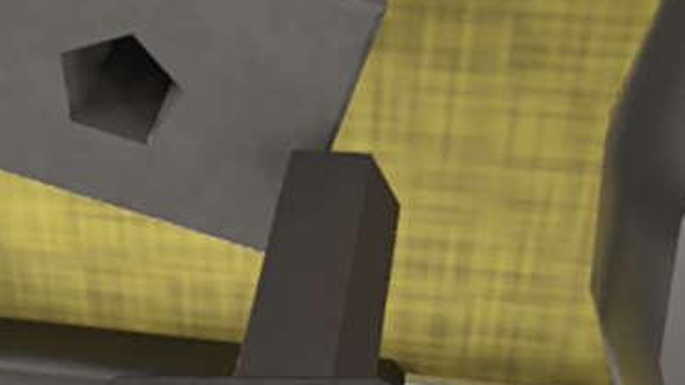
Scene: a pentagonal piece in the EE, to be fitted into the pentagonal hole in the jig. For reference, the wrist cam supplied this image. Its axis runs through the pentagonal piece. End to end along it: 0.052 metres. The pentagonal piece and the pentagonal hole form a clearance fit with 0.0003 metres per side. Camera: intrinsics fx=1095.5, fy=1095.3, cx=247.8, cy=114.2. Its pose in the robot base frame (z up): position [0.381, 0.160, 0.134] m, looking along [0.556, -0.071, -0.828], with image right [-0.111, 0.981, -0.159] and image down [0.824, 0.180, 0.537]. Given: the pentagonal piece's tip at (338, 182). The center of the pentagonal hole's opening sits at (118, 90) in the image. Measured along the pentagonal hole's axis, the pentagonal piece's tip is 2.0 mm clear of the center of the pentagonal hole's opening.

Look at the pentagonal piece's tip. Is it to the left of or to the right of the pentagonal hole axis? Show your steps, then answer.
Tip at (338, 182), pentagonal hole at (118, 90)
Gap along the axis ≈ 2.0 mm
Pushed straight in, it lands at (339, 170)
Its miss has a component of 235.2 px to the right
Scale that way ≈ 9.65 px/mm
Offset = 235.2 / 9.65 = 24.4 mm
Answer: right
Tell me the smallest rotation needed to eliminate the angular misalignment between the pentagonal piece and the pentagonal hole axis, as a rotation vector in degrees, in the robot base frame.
[-2, -12, 0]
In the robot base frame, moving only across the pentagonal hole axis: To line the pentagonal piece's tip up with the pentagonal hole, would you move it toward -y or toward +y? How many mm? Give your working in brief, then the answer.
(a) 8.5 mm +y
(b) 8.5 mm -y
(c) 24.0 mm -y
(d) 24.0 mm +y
Move to the right ≈ -24.4 mm, along [0.15, 0.99, 0.00]
Move away from the viewer ≈ -1.3 mm, along [0.99, -0.15, 0.00]
y: -24.4 × 0.99 + -1.3 × -0.15 = -24.0 mm
Answer: c
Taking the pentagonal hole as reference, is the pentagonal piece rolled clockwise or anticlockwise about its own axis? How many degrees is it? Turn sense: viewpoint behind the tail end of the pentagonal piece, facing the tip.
14° clockwise
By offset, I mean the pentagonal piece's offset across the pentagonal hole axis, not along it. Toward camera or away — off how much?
1.3 mm away from the camera.
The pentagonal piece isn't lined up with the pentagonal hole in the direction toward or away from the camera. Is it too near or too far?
Too far
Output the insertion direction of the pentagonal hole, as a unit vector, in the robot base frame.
[0.00, 0.00, -1.00]
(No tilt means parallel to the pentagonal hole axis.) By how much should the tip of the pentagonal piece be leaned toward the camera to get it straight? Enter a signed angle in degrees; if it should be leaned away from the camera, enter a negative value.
-12°
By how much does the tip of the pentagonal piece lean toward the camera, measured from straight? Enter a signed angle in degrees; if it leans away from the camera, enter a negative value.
12°
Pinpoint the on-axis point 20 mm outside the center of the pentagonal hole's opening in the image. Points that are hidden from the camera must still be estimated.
(60, 208)
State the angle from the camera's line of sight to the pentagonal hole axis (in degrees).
35
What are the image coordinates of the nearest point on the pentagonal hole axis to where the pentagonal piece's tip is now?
(113, 100)
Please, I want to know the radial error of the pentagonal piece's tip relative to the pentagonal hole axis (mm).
24.4
